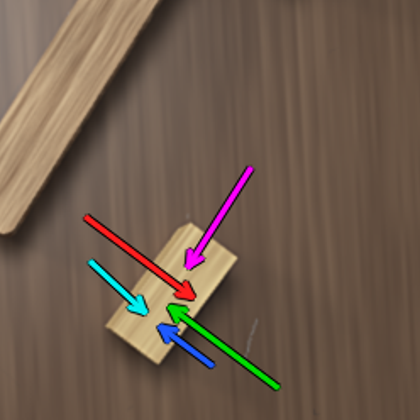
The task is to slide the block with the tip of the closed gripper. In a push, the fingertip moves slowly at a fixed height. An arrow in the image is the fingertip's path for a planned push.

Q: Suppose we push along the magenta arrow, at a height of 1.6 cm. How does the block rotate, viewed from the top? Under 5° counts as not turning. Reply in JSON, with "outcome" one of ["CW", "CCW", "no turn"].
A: {"outcome": "no turn"}
